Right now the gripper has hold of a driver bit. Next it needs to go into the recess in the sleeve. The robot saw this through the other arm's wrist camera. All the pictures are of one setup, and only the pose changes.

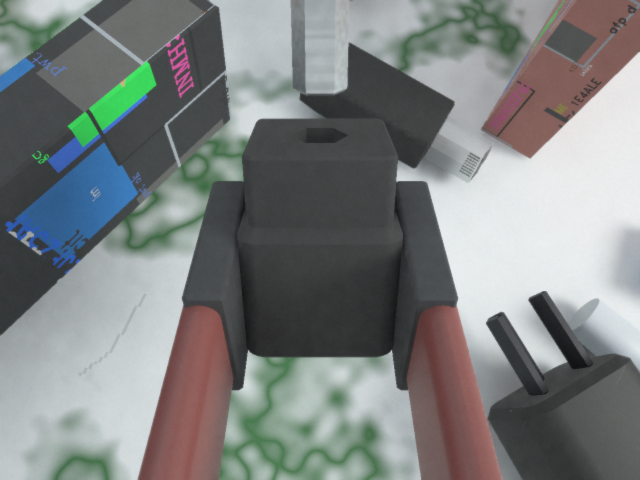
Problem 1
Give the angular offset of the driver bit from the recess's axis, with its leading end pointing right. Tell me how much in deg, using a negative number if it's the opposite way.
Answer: 0
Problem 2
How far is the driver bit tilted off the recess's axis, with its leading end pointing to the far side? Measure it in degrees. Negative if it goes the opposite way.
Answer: 0

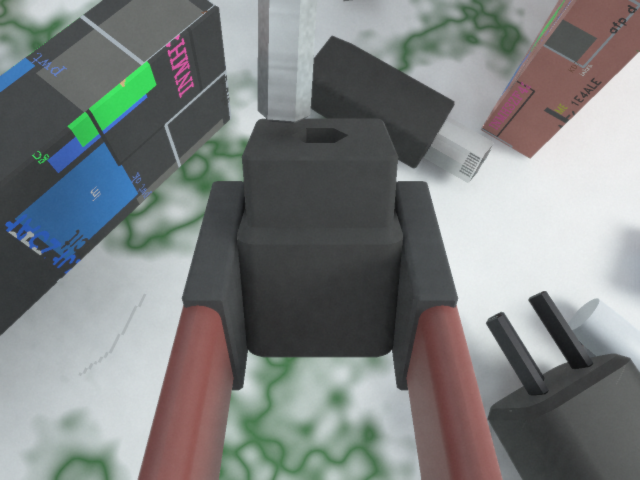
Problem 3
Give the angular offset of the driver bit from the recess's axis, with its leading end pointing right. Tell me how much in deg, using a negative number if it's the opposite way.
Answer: -4
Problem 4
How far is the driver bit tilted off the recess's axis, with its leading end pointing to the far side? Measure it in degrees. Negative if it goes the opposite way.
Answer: 4

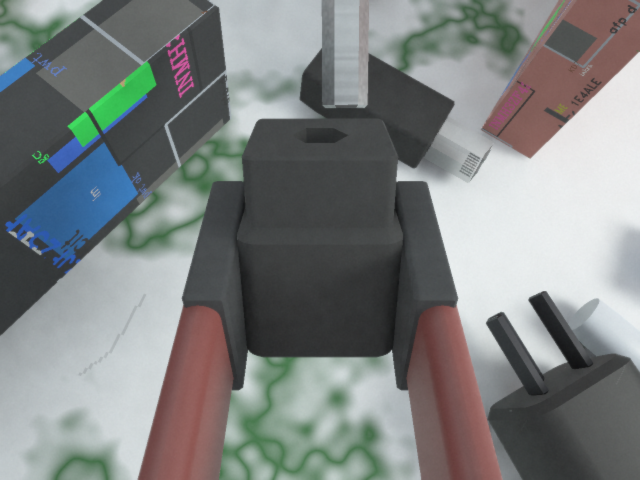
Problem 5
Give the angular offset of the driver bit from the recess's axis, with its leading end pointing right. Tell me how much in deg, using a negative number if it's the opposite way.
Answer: 1
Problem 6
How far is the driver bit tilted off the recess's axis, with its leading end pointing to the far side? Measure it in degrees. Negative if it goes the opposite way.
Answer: -14

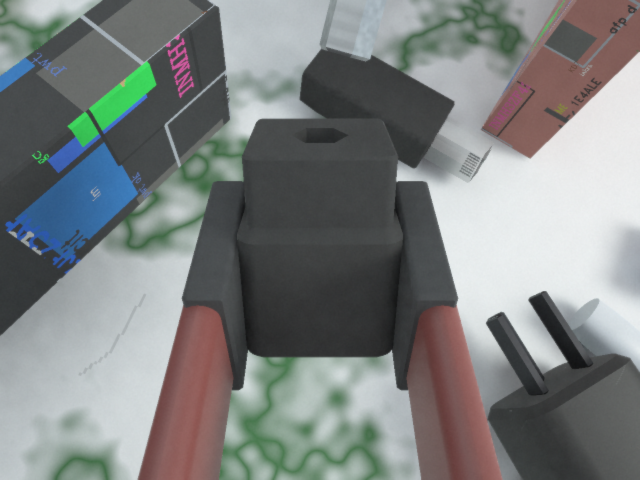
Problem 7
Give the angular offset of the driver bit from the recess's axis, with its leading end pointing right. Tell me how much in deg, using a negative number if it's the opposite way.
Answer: -15
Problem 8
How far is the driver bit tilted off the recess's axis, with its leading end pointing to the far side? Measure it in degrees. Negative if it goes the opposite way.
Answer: -7

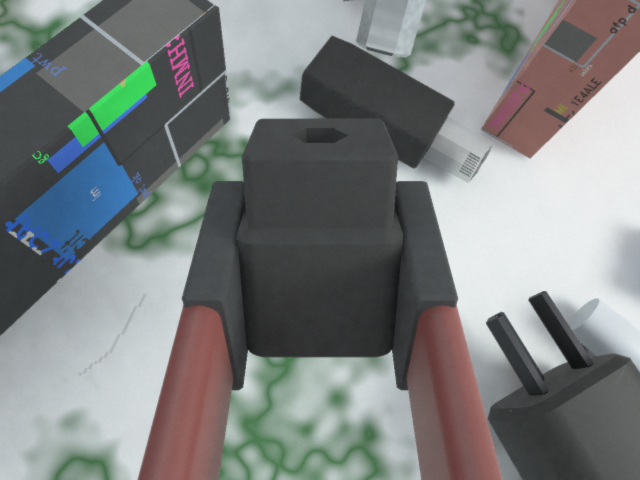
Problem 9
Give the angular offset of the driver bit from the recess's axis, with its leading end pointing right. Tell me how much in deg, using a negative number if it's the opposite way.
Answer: -12
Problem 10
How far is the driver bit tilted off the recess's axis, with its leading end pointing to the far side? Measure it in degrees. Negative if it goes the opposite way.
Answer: -1

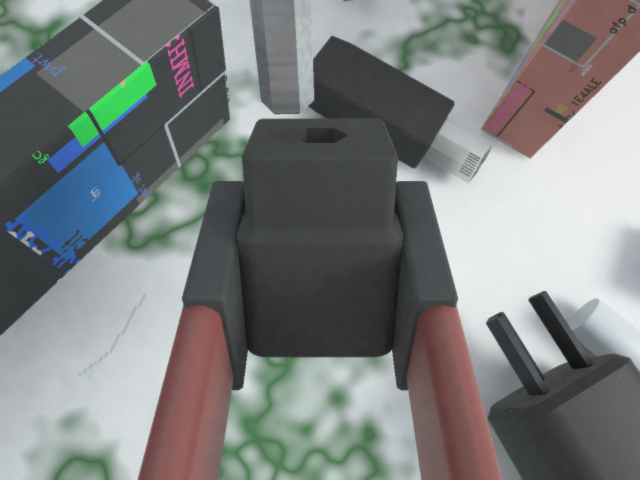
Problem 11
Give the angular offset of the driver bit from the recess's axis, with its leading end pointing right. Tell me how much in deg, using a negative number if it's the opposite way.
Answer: 2
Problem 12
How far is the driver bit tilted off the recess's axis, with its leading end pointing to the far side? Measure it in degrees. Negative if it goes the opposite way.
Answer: 16

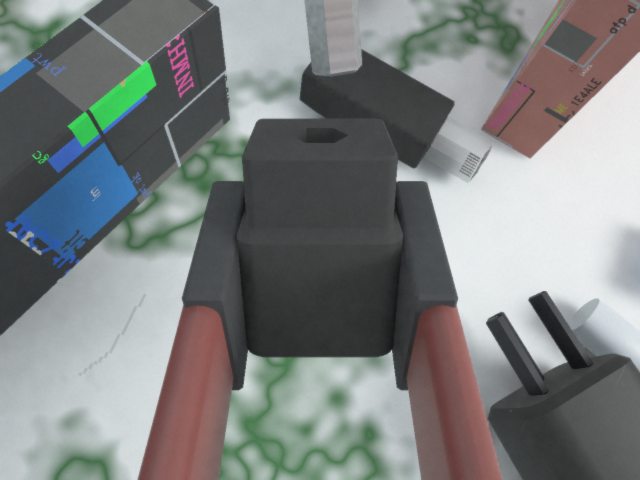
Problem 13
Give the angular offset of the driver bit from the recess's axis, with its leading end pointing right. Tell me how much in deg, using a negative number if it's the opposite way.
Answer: 6
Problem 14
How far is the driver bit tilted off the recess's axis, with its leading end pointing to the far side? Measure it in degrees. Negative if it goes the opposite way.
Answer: 0

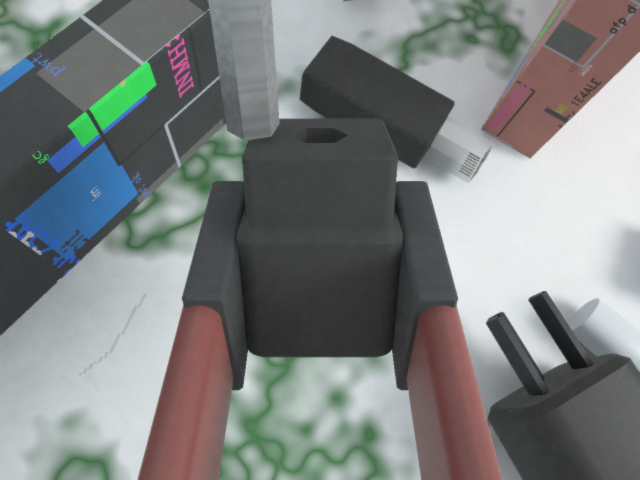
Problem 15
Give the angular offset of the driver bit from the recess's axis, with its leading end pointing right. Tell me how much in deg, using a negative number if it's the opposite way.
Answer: 1
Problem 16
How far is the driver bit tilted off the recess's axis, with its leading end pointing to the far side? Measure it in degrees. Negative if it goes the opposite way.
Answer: 13
